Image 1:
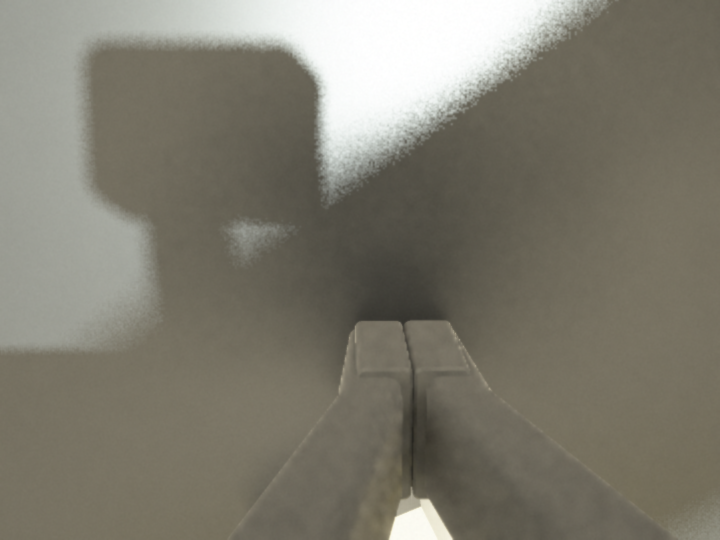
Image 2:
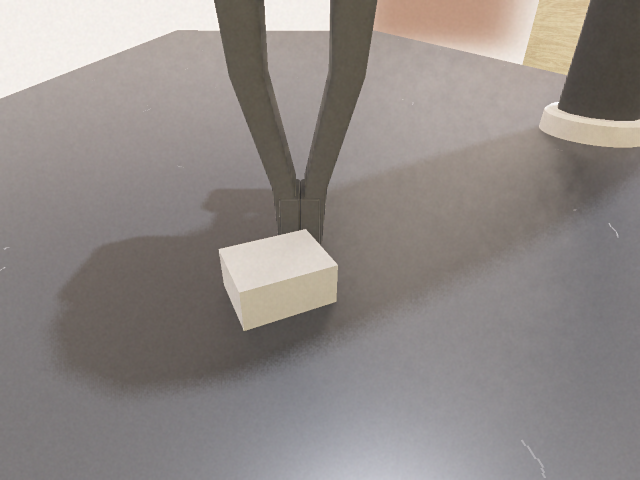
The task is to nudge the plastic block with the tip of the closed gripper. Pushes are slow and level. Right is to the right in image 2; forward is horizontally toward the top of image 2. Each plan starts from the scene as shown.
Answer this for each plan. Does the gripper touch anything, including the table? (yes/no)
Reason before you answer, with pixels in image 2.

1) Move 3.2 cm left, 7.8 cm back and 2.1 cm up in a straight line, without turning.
Path of the gripper's tip: (300, 233) to (184, 303)
Height above the table: 0.4 cm to 2.5 cm
After 0.9 cm, a finger hits the plastic block at (306, 250).
Answer: yes

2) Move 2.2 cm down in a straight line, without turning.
Path of the gripper's tip: (300, 233) to (301, 268)
Height above the table: 0.4 cm to -1.7 cm
After 0.4 cm, a finger hits the table at (317, 229).
Answer: yes

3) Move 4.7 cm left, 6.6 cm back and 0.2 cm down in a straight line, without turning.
Path of the gripper's tip: (300, 233) to (162, 330)
Height above the table: 0.4 cm to 0.2 cm
After 1.0 cm, a finger hits the plastic block at (304, 229).
Answer: yes
